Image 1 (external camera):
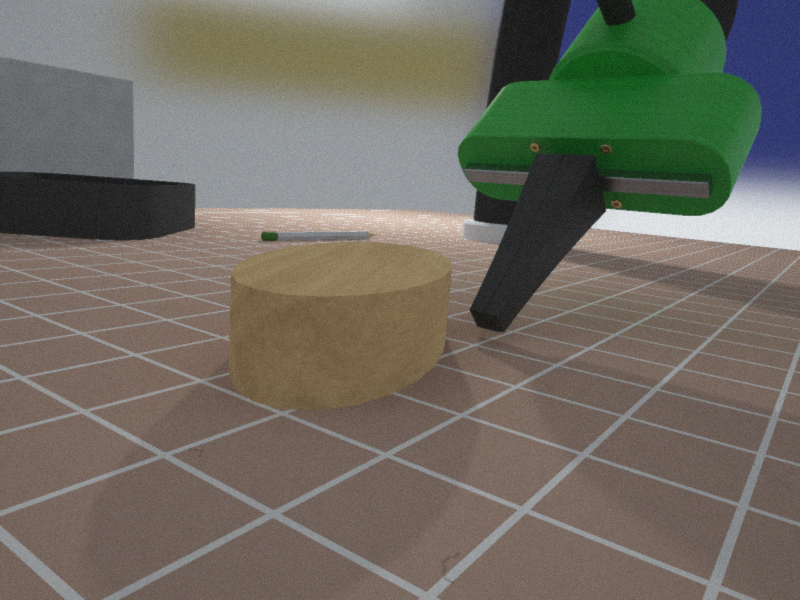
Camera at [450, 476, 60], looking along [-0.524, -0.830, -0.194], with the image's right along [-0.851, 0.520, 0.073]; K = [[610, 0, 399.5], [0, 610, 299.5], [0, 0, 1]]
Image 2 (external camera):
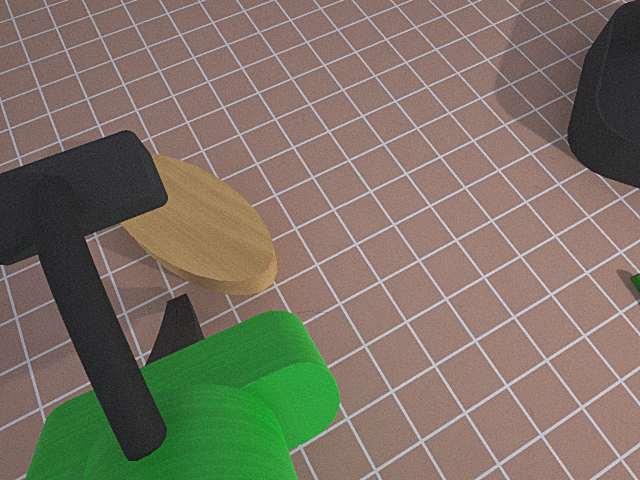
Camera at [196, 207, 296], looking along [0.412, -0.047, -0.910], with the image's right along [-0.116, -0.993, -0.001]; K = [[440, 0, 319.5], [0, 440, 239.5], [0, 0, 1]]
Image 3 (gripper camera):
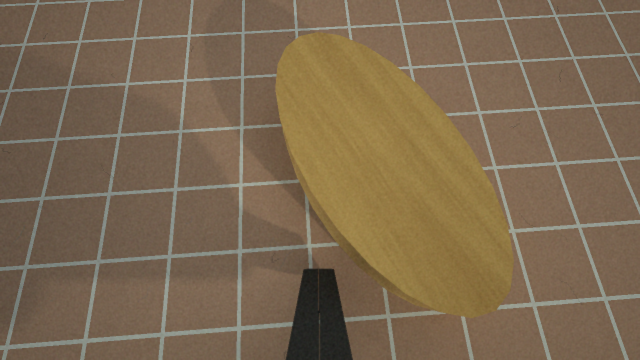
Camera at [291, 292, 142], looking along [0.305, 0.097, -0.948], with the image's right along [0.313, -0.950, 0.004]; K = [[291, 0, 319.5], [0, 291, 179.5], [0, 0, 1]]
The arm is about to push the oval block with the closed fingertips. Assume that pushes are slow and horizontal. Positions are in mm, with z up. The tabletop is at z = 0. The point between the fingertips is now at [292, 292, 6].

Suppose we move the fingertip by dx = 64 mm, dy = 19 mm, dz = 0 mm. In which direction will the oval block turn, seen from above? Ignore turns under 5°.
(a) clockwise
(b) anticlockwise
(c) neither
a

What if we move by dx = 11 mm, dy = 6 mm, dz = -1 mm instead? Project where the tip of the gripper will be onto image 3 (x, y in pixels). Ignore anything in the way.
[315, 246]

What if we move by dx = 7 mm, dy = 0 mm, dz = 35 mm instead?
[325, 253]

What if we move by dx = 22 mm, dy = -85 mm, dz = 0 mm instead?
[517, 288]

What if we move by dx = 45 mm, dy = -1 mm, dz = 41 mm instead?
[361, 148]

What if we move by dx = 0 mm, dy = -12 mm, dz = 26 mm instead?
[349, 285]
